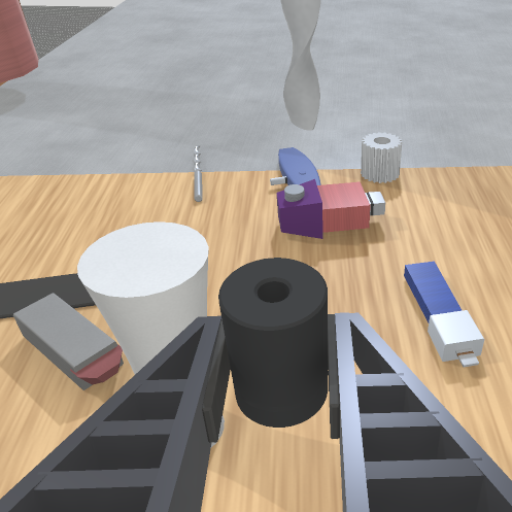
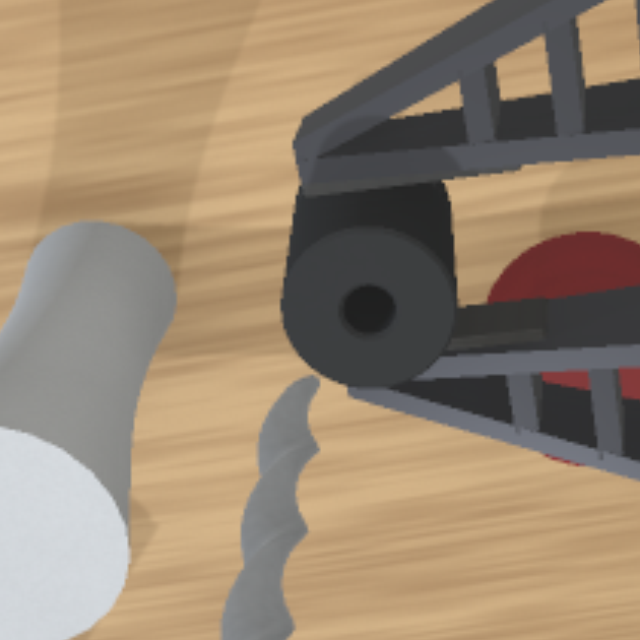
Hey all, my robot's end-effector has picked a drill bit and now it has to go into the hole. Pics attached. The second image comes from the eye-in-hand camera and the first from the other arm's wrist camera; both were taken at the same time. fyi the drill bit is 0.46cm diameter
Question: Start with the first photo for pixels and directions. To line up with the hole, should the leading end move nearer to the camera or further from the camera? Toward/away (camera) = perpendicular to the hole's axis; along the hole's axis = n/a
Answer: Nearer
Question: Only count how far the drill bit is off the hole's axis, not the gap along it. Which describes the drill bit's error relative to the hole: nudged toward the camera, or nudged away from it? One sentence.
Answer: It's nudged away from the camera.
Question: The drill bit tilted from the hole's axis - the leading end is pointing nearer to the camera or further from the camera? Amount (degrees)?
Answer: 1.2° nearer
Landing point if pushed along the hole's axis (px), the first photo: (307, 270)
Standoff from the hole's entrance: 24.2 mm
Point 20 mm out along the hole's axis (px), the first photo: (262, 170)
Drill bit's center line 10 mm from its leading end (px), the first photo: (301, 41)
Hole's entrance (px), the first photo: (273, 289)
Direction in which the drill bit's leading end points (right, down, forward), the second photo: [0.00, -0.53, 0.85]
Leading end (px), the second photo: (297, 395)
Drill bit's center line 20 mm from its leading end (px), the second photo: (274, 530)
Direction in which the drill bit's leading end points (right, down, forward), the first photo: [-0.02, 0.78, 0.63]
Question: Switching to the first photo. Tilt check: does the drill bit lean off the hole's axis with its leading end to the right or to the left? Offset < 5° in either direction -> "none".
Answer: none
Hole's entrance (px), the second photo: (369, 311)
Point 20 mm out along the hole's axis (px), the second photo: (365, 417)
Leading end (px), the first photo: (302, 123)
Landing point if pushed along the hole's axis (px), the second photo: (311, 268)
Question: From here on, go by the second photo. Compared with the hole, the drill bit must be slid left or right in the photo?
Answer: Right
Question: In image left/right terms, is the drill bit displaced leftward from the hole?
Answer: Yes
